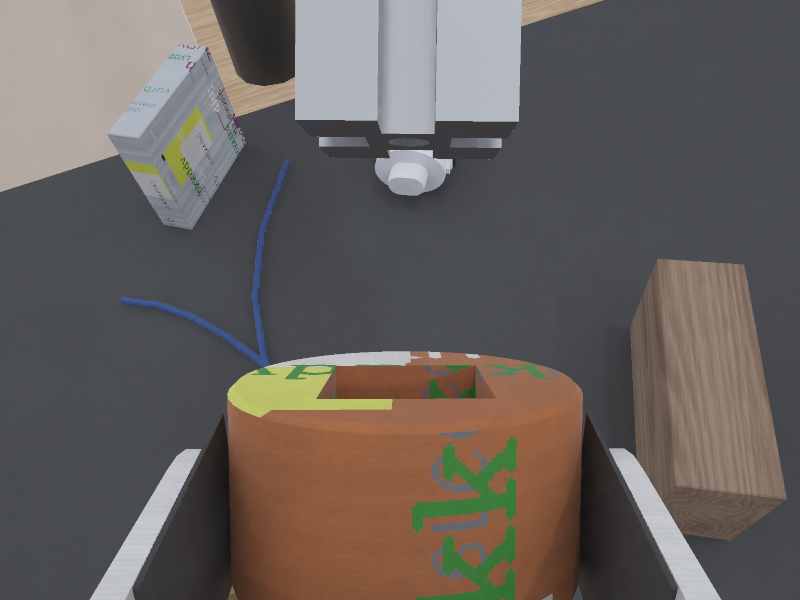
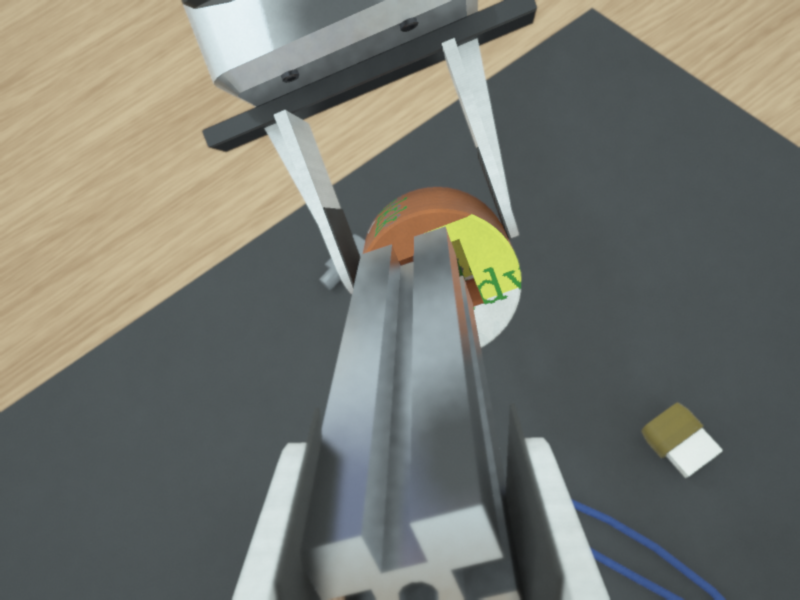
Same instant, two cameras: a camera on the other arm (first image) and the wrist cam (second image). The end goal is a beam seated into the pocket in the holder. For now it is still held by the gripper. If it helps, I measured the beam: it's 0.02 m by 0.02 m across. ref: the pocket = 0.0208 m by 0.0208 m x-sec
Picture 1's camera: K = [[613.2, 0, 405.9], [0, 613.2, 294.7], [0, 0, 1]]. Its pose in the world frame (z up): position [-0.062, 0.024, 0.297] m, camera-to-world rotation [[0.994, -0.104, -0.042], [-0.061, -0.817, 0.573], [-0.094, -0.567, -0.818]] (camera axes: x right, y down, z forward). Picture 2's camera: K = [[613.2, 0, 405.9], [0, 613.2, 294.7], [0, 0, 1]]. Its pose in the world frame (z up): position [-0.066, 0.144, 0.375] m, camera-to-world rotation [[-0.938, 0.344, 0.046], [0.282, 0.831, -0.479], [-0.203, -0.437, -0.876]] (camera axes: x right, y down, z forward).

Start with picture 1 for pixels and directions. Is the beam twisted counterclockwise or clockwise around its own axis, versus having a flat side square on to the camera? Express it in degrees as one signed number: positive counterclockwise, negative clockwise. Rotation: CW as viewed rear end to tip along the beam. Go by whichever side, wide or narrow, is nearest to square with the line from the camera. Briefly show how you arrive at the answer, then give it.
Across its tip, its midline runs from (314, 141) to (504, 143)
Square to the camera, that would run from (314, 141) to (503, 143)
So it's rolled about 2° clockwise
So: -2
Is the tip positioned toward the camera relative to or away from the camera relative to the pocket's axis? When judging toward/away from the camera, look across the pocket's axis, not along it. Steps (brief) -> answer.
Picture 1: tip at (409, 142), pocket at (406, 380)
Picture 2: tip at (417, 279), pocket at (436, 284)
Let g be the gap along the axis, d the offset away from picture 1's camera, and s the offset to the right in picture 1
s ≈ 0.4 mm
In picture 1 it looks 24.8 mm out along the axis: 0.98 g + 0.2 d = 24.8
In picture 2 it looks -1.6 mm out along the axis: 0.4 g + 0.89 d + 0.24 s = -1.6
Solving: g = 28.3 mm, d = -14.6 mm
So: toward
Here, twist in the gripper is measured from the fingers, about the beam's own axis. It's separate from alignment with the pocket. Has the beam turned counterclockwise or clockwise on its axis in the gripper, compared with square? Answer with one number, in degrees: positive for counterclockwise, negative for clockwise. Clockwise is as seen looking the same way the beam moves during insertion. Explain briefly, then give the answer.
Across its tip, its midline runs from (314, 141) to (504, 143)
Square in the fingers, that would run from (324, 147) to (503, 137)
So it's rolled about 18° counterclockwise
So: 18
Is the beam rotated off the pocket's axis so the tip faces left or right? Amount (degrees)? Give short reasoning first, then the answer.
Tip at (409, 142)
10 mm back along its center line: (410, 45)
If it were straight, that would be at (409, 45)
The difference has a component of 1.5 px right
At about 9.57 px/mm, that's 1.5 / 9.57 = 0.2 mm
Its rear end leans asin(0.2 / 10) = 1° that way, so its tip points left
So: left, 1°
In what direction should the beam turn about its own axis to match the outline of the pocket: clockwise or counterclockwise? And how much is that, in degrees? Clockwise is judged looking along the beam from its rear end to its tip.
counterclockwise, 2°
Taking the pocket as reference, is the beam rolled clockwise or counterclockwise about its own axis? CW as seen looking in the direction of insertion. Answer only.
clockwise
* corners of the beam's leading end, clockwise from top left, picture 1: (294, 119), (518, 121), (493, 159), (329, 157)
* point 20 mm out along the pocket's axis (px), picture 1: (405, 228)
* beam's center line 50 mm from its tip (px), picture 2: (418, 409)
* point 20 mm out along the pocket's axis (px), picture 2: (439, 315)
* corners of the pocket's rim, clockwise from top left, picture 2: (388, 264), (459, 238), (484, 303), (415, 327)
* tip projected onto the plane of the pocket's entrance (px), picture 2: (416, 238)
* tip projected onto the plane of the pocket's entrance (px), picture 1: (409, 407)
